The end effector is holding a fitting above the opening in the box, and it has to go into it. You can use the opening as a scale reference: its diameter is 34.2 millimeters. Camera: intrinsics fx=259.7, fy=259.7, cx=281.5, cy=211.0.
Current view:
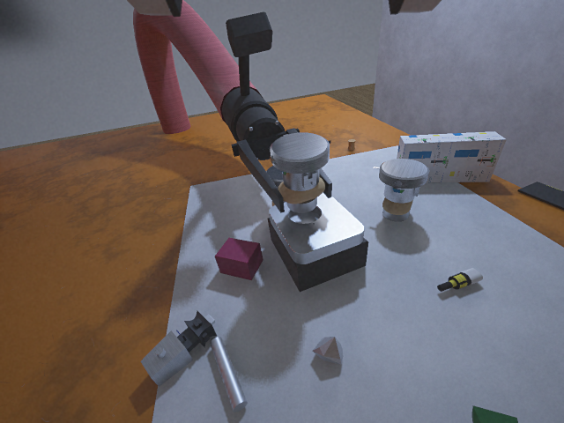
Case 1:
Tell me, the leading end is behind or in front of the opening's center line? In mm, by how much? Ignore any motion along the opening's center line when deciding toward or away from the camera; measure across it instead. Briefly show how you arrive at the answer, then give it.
Leading end at x=302, y=203, opening at x=304, y=212
Gap along the axis ≈ 11.7 mm
Pushed straight in, it lands at x=302, y=212
Its miss has a component of 0.4 px away from the viewer
Scale that way ≈ 0.56 px/mm
Offset = 0.4 / 0.56 = 0.7 mm
Final answer: Behind, 0.7 mm

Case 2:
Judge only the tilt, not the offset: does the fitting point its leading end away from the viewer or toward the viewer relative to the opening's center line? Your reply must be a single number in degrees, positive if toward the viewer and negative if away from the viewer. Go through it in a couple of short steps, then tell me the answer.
Leading end at x=302, y=203
50 mm back along its center line: x=300, y=161
If it were straight, that would be at x=298, y=158
The difference has a component of 2.6 px toward the viewer
At about 0.47 px/mm, that's 2.6 / 0.47 = 5.5 mm
Its back end leans asin(5.5 / 50) = 6° that way, so its leading end points away from the viewer
Final answer: -6
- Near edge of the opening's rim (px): x=305, y=223
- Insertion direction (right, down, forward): [0.11, 0.81, 0.58]
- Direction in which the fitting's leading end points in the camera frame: [0.09, 0.74, 0.67]
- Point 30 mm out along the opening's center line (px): x=303, y=188
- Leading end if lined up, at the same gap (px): x=304, y=203
